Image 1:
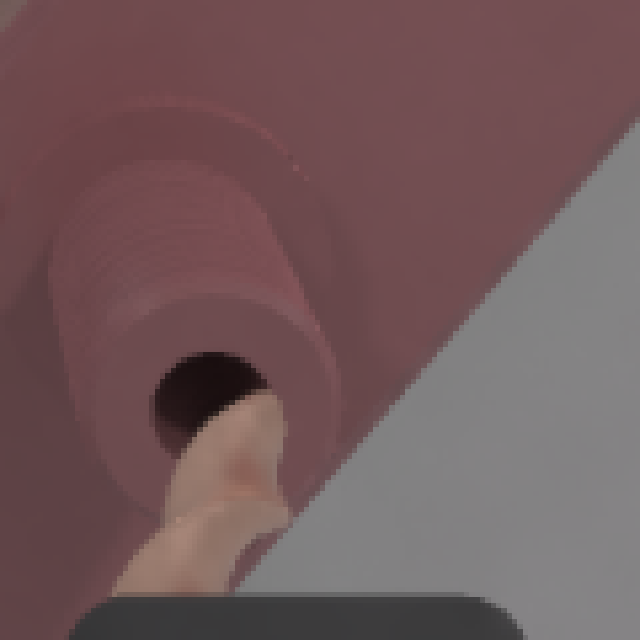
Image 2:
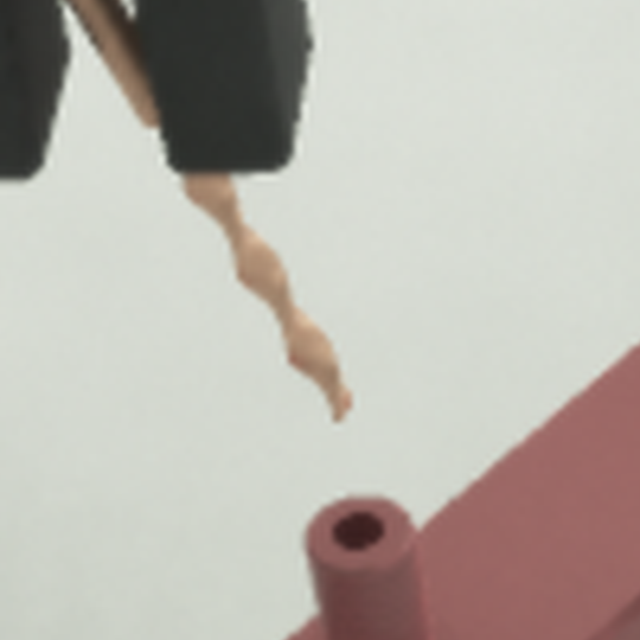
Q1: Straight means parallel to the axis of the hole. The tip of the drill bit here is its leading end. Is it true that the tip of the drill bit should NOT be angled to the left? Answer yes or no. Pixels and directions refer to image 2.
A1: no
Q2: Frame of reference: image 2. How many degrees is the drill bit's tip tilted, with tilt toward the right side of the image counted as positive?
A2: 17°
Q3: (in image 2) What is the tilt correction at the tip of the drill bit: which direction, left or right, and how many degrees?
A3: Left, 17°
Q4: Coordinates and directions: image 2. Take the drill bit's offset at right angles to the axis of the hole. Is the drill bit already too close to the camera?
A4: No
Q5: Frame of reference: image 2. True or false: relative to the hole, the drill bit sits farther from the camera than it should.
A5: True
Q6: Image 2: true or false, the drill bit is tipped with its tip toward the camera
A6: true
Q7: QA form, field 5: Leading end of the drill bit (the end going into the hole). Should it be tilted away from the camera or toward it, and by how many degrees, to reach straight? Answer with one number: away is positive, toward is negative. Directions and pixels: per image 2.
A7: 4°
